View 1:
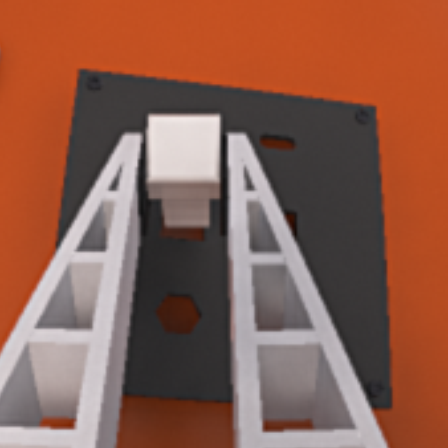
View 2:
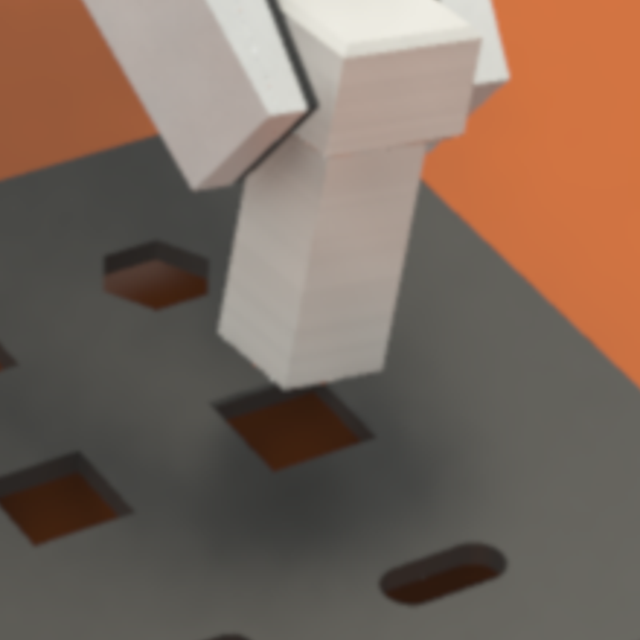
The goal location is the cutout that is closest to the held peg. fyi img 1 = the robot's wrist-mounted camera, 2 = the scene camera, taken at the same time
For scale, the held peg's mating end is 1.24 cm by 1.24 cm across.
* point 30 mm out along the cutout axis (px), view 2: x=311, y=185
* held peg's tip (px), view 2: x=299, y=354
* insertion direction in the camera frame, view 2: [-0.10, 0.84, 0.54]
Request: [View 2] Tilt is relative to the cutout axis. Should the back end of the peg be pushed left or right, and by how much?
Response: Left, 6°
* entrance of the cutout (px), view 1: x=183, y=218
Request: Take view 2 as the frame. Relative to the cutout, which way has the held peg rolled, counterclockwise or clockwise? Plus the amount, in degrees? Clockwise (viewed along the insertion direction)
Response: 2° counterclockwise
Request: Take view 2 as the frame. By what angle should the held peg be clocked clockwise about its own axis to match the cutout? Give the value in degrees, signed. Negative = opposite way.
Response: 2
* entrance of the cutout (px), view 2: x=295, y=419
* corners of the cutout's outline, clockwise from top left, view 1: x=163, y=196, x=205, y=200, x=204, y=240, x=160, y=236
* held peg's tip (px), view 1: x=187, y=206
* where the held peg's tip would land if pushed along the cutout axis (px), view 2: x=294, y=418
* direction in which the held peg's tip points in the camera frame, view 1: [0.00, 0.40, 0.92]
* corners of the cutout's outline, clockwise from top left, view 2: x=212, y=403, x=315, y=370, x=377, y=434, x=274, y=469
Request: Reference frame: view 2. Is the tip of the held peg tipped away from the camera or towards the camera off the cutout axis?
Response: towards
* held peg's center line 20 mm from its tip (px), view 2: x=331, y=185
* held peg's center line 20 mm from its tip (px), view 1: x=185, y=179
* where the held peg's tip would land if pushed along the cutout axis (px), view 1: x=183, y=218
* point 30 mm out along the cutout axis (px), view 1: x=200, y=173
